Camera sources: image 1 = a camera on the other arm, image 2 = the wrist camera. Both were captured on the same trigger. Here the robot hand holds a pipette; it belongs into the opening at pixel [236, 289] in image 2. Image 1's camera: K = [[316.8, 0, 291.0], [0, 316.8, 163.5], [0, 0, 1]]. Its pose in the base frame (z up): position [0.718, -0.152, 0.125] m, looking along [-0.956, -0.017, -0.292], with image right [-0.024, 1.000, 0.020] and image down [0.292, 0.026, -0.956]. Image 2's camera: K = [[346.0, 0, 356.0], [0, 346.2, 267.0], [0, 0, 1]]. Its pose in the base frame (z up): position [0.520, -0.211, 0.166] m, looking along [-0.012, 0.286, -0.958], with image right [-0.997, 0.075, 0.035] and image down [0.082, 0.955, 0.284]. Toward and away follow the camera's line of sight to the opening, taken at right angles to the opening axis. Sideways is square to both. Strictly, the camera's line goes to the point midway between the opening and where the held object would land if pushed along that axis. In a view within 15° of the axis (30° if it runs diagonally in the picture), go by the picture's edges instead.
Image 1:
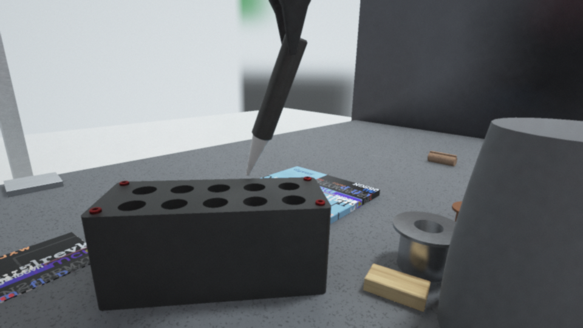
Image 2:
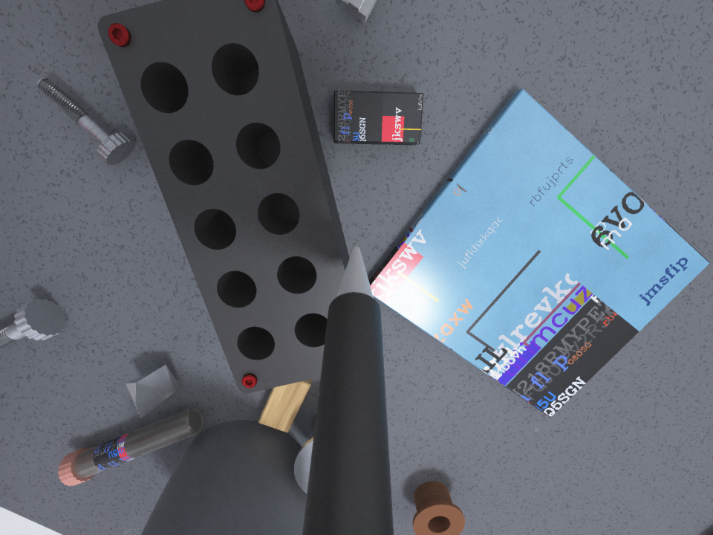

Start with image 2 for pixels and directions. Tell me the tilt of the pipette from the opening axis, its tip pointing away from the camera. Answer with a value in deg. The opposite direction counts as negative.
-19
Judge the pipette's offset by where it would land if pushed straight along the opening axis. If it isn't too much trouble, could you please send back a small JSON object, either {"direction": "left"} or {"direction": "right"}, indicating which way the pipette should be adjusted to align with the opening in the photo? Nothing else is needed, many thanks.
{"direction": "left"}
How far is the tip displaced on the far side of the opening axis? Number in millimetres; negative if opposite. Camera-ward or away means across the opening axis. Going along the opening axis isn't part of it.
-30
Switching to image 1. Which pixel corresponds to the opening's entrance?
[255, 201]
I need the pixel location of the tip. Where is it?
[247, 175]
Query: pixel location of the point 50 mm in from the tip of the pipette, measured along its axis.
[272, 105]
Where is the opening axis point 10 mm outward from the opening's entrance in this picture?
[255, 184]
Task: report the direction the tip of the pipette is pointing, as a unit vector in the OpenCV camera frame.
[-0.36, 0.87, 0.35]
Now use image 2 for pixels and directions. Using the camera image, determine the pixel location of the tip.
[356, 249]
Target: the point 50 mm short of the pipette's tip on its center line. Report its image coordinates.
[352, 377]
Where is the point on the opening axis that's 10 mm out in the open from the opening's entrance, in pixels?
[227, 300]
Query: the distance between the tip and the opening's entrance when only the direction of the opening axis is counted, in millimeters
1 mm
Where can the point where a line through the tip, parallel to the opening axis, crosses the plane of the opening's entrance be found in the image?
[356, 248]
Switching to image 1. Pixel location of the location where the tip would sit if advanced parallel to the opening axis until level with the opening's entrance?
[247, 175]
